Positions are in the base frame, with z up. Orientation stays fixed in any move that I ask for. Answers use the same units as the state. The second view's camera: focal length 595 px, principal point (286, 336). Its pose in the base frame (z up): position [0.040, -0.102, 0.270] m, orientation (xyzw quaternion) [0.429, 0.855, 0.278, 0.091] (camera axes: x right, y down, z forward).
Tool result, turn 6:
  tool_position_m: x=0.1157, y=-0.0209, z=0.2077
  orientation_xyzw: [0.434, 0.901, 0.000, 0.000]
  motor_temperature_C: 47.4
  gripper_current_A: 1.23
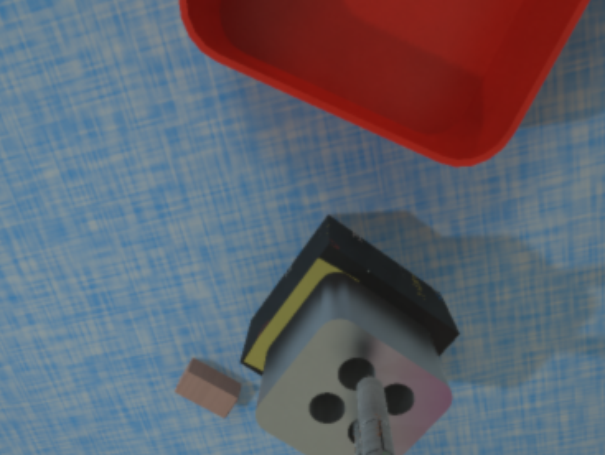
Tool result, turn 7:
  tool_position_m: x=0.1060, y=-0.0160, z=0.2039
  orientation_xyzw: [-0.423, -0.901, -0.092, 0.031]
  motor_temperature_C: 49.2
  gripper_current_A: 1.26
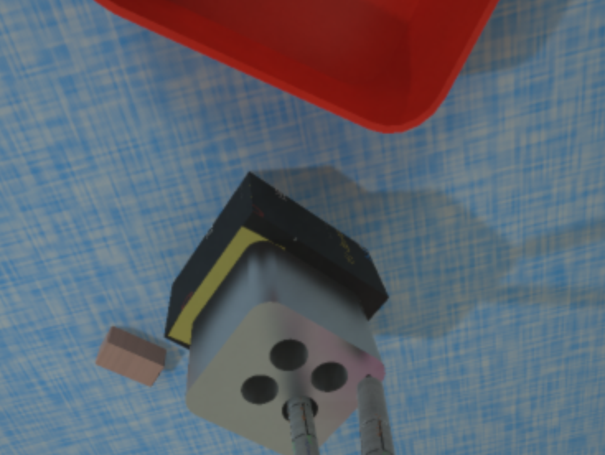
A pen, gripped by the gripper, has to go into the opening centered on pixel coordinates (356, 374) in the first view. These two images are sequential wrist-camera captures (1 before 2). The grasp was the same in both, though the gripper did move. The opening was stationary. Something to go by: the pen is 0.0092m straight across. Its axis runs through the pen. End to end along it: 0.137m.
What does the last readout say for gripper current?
1.26 A
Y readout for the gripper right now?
-0.0160
